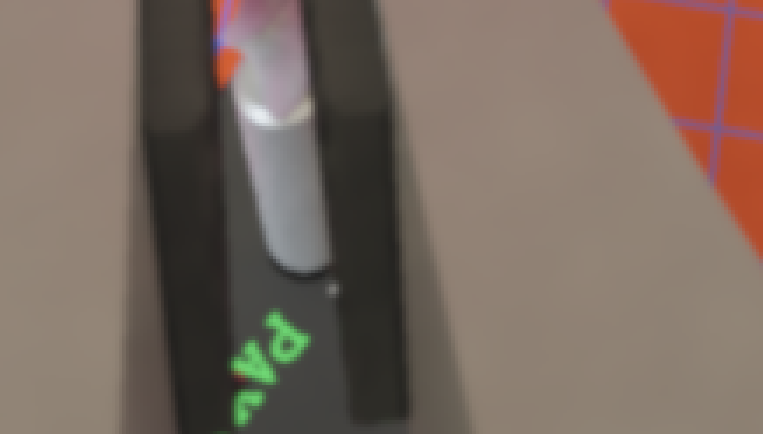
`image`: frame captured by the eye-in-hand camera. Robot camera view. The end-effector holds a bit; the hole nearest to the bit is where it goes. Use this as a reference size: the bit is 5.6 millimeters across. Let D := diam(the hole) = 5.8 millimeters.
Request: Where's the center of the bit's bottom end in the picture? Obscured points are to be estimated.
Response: (305, 235)
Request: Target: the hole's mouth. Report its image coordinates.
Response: (306, 239)
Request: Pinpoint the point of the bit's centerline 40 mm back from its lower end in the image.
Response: (268, 19)
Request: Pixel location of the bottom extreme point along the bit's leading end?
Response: (305, 265)
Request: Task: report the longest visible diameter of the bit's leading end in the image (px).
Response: 61 px
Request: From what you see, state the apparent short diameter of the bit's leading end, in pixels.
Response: 59 px
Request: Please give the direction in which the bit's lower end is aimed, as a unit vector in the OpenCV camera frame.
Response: [0.04, 0.48, 0.88]
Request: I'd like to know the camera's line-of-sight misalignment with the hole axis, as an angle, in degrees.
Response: 13 deg
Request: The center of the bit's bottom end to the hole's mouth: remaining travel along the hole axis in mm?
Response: Unclear when looking along the axis: roughly 0 to 12 mm. A look from the side would help.
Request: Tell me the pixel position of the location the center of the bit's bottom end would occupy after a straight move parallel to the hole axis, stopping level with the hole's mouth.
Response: (305, 239)
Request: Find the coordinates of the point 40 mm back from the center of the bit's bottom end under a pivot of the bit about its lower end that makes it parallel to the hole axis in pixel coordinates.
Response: (294, 70)
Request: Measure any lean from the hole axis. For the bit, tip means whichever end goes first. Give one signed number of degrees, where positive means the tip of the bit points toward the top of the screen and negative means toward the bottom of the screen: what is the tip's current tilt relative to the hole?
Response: -4
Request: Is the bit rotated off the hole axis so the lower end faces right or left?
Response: right
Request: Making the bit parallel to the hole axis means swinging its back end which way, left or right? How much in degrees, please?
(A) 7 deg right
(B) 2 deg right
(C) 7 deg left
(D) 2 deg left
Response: B
